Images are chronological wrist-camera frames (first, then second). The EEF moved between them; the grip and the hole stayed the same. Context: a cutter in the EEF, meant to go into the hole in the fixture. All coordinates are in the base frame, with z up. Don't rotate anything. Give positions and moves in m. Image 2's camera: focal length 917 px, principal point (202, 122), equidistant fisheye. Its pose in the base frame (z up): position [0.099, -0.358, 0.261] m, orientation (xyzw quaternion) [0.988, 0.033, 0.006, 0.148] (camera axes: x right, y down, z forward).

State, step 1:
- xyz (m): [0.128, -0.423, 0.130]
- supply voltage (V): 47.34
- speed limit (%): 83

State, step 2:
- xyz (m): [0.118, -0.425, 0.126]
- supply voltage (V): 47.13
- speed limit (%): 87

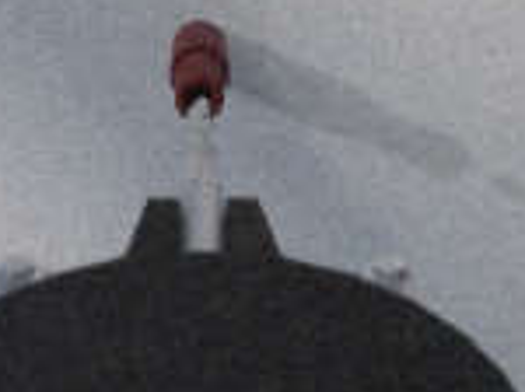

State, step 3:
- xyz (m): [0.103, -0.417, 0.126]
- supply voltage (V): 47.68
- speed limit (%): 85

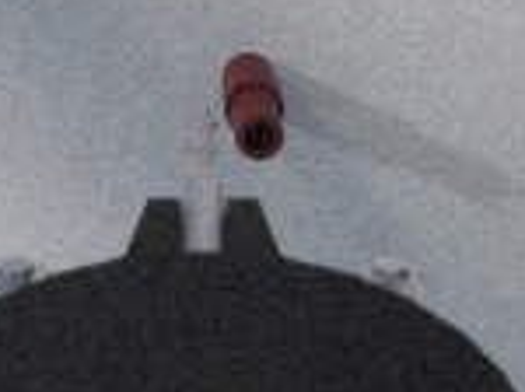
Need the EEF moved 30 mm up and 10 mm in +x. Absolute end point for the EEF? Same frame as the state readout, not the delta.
[0.113, -0.417, 0.156]
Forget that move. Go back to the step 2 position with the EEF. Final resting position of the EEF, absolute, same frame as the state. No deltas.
[0.118, -0.425, 0.126]
